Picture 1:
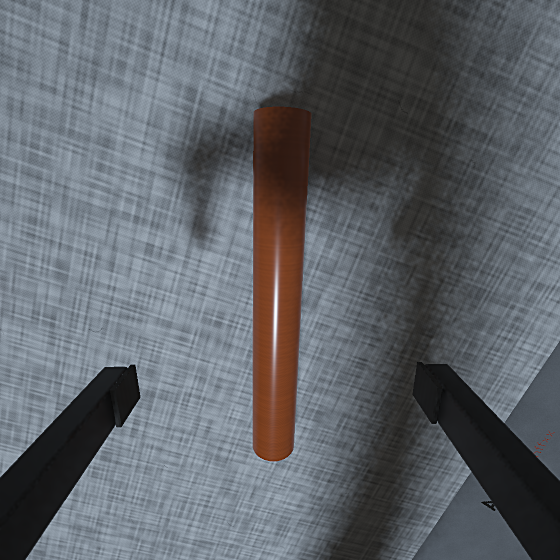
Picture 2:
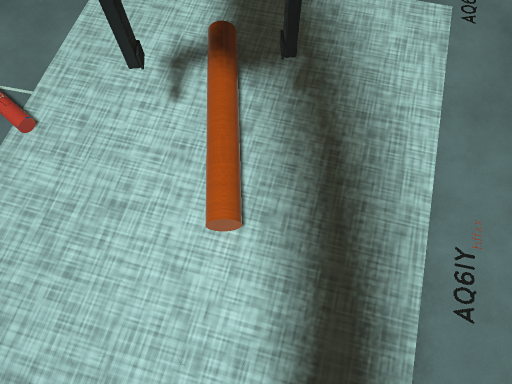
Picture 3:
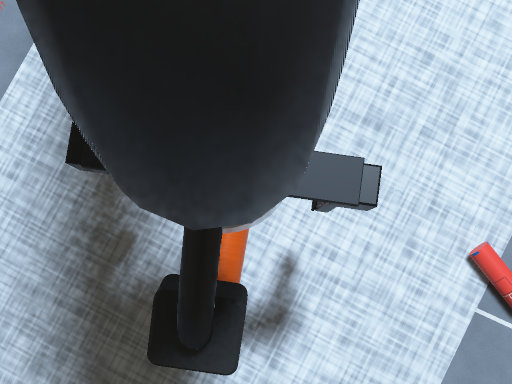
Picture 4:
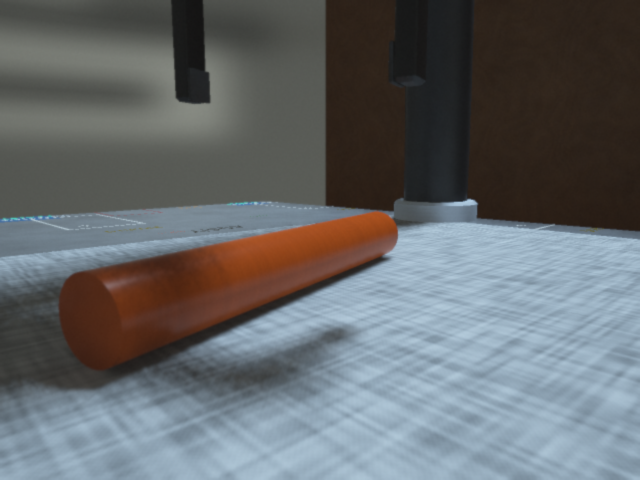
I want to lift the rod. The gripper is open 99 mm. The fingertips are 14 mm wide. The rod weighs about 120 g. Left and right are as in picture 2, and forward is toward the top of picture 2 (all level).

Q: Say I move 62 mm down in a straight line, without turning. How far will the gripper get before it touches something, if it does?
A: All the way
